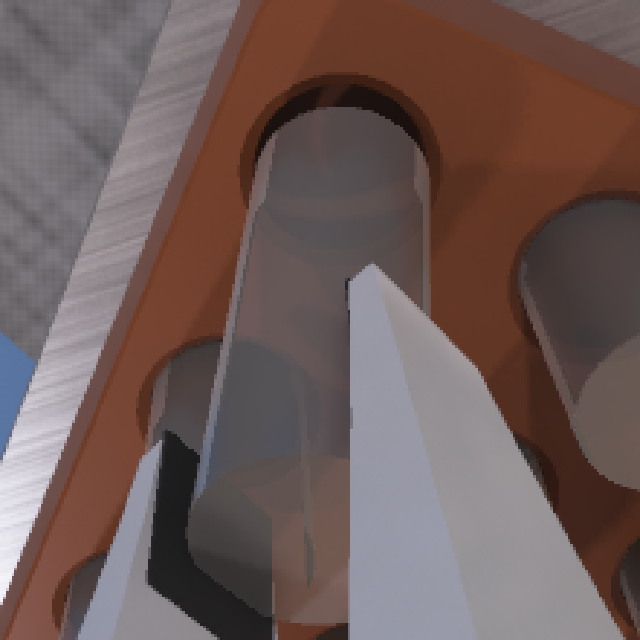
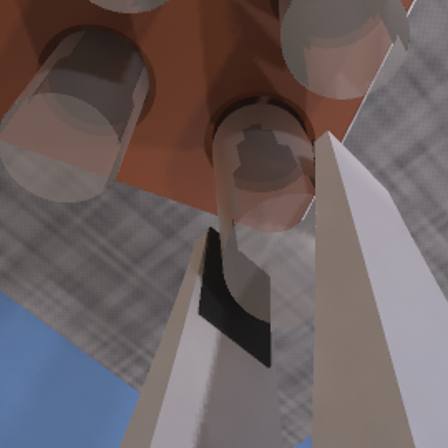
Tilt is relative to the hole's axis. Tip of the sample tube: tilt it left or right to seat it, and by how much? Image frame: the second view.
Right by 5°
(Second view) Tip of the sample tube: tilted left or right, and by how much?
Left by 5°
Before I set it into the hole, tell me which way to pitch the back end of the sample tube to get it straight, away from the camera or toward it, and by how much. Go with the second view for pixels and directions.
Away from the camera by 10°
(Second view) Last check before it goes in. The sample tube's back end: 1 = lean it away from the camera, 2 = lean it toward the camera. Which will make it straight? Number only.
1
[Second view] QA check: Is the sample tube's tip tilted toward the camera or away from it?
The tip is tilted 10° away from the camera.
